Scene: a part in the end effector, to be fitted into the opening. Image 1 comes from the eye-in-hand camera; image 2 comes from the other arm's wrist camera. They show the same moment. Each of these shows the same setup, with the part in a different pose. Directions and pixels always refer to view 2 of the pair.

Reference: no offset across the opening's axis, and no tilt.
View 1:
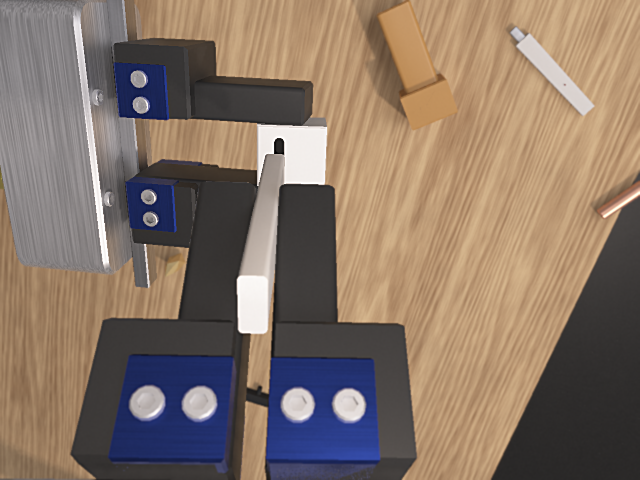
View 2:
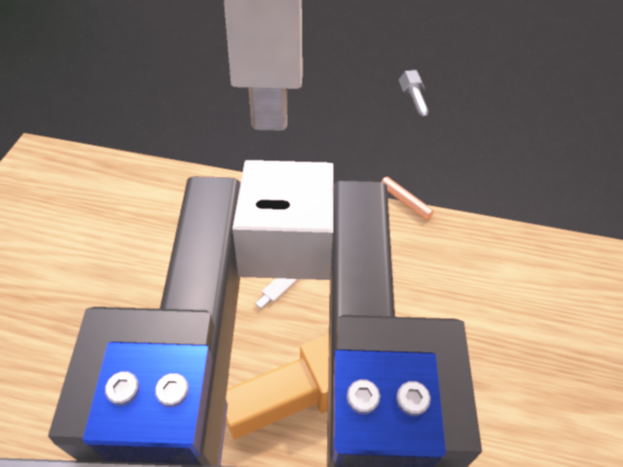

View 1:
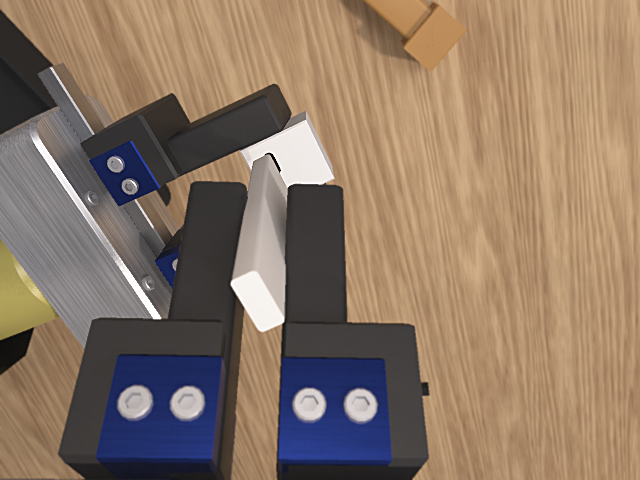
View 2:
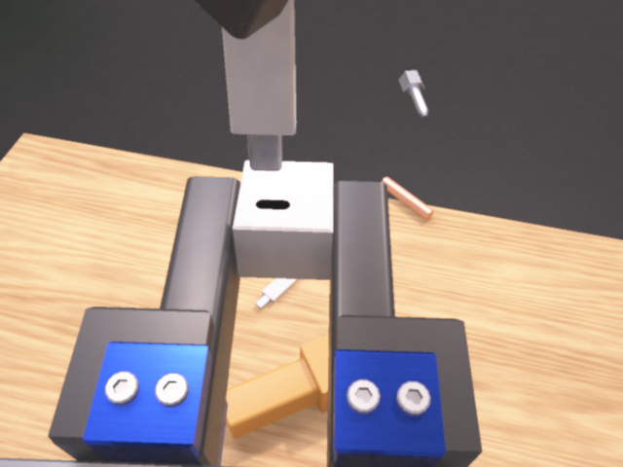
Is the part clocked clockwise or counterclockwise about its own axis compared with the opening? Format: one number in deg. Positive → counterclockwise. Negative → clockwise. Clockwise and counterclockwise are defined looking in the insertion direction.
0

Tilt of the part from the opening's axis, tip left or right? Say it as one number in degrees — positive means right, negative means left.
0

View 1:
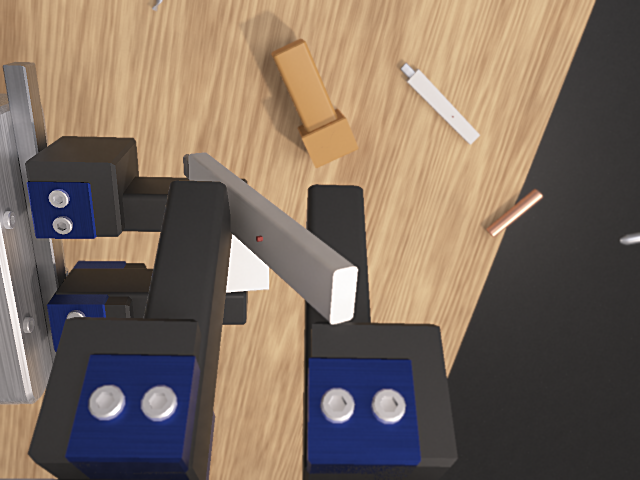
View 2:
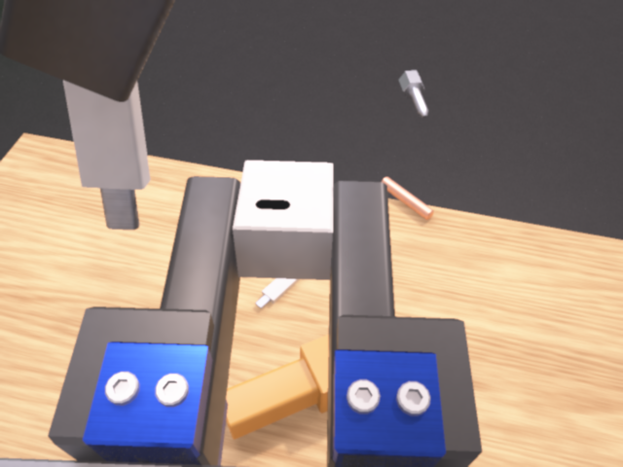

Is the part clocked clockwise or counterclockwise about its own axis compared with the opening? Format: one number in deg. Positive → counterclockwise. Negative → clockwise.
-1

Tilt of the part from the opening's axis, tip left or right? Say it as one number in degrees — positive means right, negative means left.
-5
